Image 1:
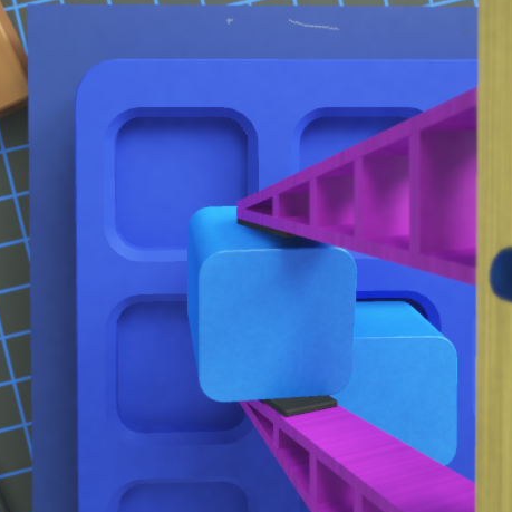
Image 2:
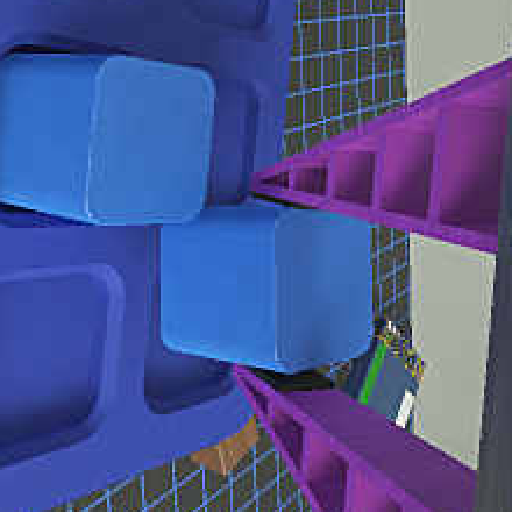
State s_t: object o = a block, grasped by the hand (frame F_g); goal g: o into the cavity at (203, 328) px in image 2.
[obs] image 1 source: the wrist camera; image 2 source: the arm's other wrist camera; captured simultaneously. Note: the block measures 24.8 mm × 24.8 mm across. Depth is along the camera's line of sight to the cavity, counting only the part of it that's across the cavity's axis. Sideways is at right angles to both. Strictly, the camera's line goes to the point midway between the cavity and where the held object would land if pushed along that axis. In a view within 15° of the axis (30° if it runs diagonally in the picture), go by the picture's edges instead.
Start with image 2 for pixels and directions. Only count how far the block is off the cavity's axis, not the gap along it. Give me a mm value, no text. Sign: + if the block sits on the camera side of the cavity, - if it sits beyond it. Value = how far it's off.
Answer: 17.7

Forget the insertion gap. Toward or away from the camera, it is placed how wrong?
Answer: Too much toward the camera

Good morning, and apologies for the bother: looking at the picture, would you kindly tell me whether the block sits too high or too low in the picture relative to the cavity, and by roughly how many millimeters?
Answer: Too high, by 10.3 mm

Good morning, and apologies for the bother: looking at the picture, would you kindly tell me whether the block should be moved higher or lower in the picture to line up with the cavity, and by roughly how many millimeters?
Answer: Lower, by 10.3 mm

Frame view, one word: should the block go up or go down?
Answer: down

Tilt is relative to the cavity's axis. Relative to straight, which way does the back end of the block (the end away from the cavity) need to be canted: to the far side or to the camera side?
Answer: Far side

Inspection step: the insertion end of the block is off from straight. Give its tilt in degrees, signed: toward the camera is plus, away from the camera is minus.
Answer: -7.5°

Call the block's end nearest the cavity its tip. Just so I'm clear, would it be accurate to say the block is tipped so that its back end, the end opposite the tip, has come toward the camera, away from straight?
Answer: Yes

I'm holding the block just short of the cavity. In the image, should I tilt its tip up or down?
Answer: Up

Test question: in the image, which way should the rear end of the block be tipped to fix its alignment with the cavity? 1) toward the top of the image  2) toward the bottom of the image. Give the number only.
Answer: 2
